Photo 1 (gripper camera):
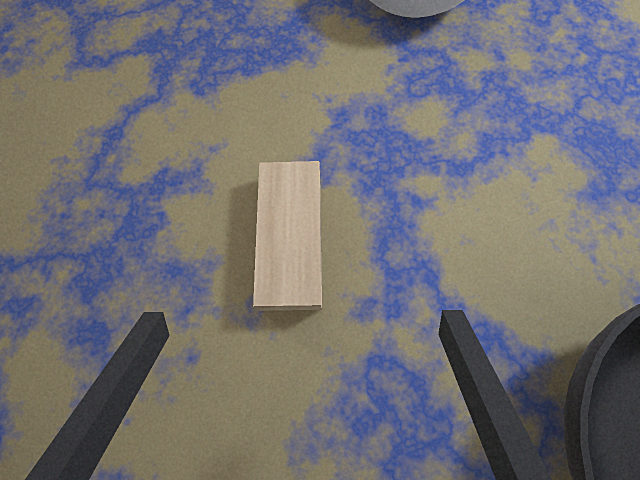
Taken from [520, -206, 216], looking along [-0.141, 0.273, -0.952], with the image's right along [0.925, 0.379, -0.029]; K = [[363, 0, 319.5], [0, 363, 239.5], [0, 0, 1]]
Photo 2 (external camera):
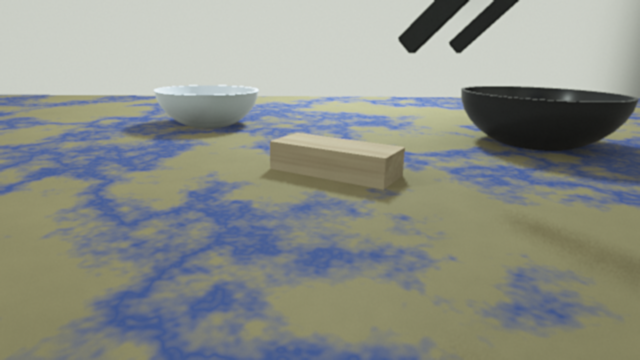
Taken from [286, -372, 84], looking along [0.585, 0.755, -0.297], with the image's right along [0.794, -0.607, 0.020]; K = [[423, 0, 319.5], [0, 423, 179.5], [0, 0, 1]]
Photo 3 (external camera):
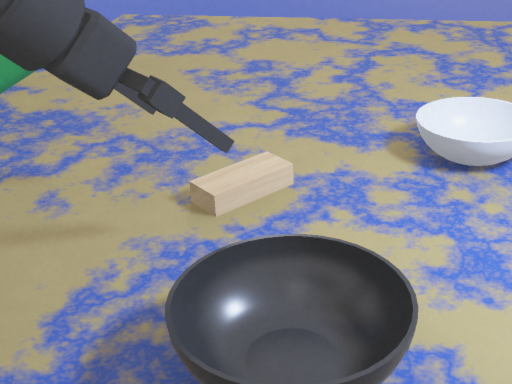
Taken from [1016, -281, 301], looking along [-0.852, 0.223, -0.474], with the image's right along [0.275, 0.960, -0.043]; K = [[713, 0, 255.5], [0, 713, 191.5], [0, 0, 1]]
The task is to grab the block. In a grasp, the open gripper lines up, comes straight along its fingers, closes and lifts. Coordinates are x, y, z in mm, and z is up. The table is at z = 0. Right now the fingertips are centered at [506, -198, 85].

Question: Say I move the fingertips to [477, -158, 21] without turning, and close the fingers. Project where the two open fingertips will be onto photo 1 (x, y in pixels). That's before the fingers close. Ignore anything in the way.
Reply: [206, 244] and [376, 242]

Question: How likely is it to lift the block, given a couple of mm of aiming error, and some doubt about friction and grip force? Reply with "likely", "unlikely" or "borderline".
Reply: borderline
